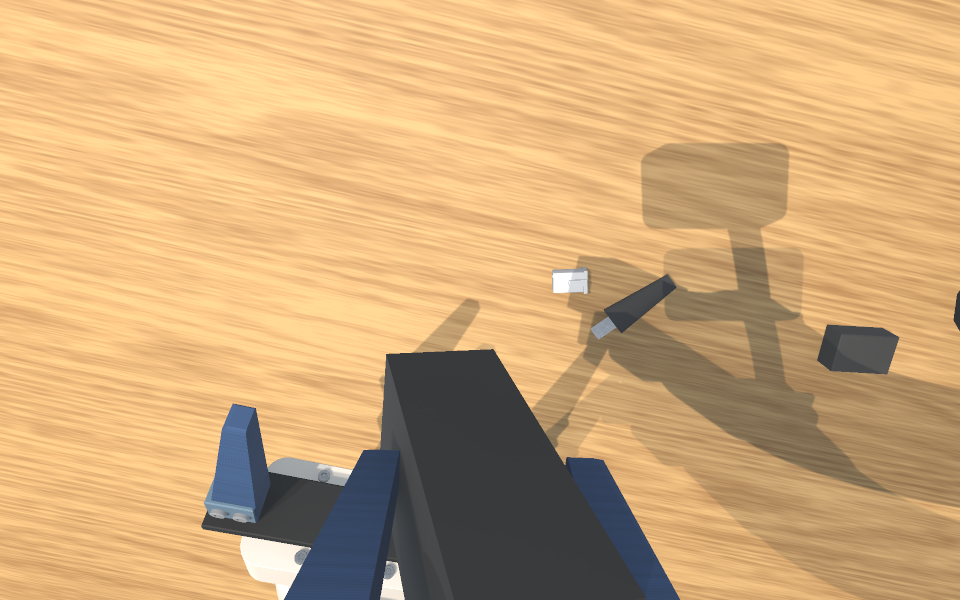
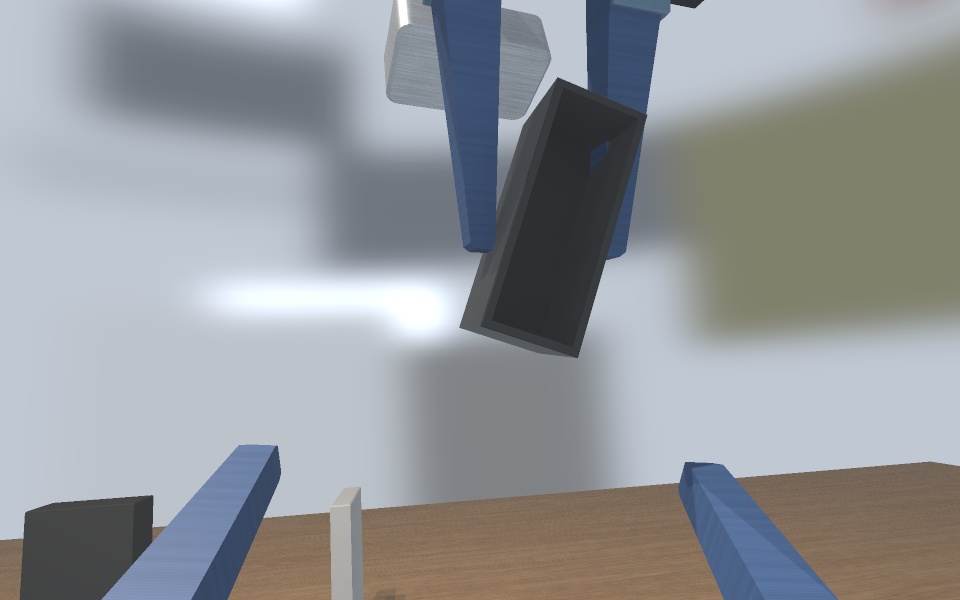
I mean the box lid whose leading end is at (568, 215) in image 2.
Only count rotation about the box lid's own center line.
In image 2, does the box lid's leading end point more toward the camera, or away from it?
toward
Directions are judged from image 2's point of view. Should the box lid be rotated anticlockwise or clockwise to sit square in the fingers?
anticlockwise
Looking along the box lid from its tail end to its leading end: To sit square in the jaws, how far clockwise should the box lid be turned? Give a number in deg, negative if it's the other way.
16.8
